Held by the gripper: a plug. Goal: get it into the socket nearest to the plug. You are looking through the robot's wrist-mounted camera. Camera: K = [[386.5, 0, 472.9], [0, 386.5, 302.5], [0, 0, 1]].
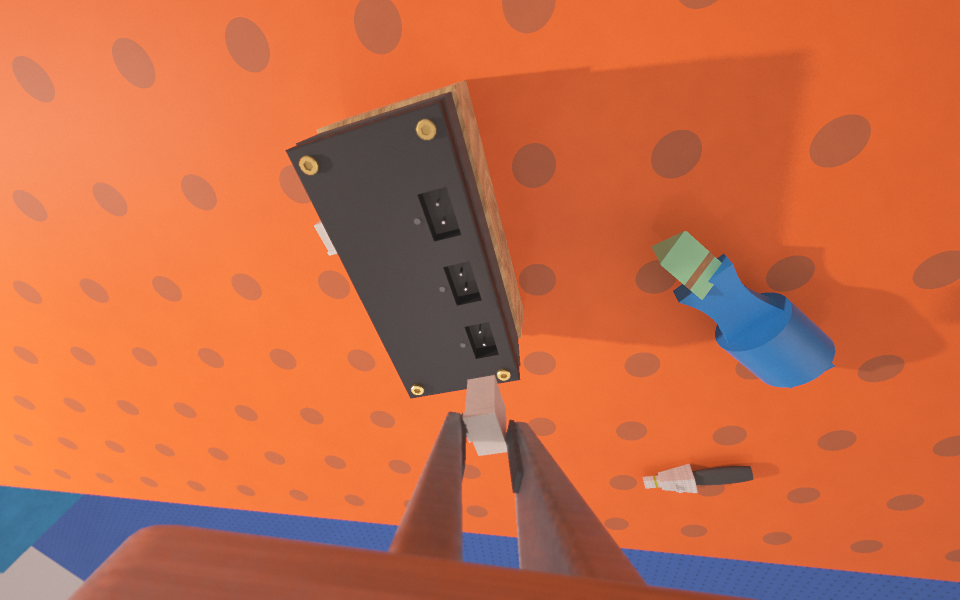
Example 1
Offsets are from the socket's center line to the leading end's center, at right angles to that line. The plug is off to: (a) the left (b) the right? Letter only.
b
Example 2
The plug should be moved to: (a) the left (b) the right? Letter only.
a
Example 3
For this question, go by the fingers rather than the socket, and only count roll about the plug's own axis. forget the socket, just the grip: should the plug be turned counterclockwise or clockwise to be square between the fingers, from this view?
clockwise
